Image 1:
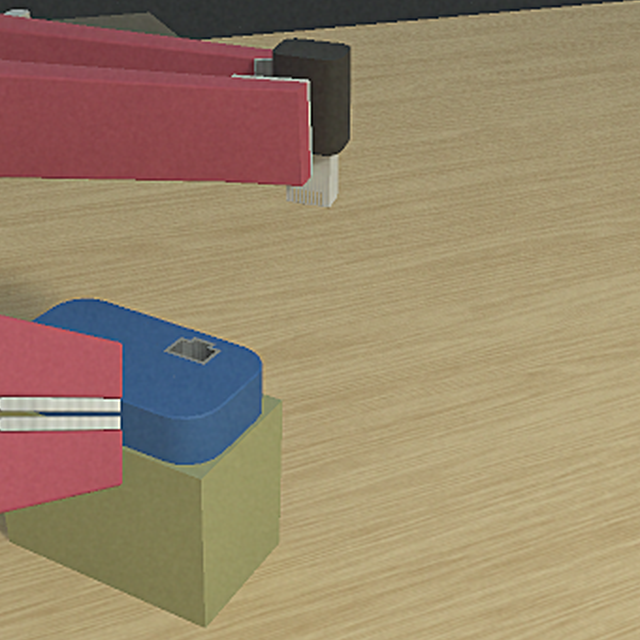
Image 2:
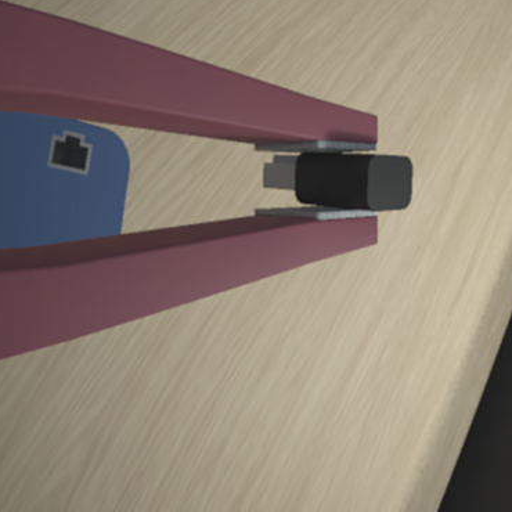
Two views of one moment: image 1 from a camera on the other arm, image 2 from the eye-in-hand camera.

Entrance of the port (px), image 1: [192, 350]
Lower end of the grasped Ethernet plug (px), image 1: [311, 199]
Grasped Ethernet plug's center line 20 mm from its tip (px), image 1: [311, 124]
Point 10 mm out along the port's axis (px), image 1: [191, 321]
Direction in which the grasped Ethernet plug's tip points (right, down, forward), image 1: [-0.02, 0.80, 0.60]
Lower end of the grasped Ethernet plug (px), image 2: [278, 175]
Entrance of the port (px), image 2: [70, 155]
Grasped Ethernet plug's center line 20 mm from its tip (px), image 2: [332, 178]
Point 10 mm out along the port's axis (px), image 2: [82, 154]
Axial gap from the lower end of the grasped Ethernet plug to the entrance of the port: 57 mm
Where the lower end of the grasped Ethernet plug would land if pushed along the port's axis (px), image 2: [167, 173]
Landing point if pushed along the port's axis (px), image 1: [304, 385]
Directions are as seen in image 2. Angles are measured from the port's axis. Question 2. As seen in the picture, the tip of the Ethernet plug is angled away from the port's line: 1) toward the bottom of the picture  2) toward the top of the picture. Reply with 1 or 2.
2
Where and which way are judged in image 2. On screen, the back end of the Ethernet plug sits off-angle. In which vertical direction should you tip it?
Up
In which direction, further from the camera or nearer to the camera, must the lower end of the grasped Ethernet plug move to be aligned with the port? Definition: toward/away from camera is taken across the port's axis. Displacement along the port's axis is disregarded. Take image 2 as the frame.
Nearer
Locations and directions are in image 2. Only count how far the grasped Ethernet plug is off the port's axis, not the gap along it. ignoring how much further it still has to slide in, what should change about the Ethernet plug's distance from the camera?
make it closer
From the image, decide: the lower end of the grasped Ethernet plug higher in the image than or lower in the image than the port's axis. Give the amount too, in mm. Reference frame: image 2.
Lower, 6 mm
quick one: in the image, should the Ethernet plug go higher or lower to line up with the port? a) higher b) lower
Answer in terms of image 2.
a
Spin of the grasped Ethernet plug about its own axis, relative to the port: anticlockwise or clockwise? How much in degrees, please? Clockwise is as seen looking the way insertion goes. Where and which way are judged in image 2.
Anticlockwise, 10°
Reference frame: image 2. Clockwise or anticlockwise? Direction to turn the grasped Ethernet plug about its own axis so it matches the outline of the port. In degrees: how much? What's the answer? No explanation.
Clockwise, 10°
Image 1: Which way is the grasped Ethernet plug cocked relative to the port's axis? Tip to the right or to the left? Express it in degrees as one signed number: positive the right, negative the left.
2
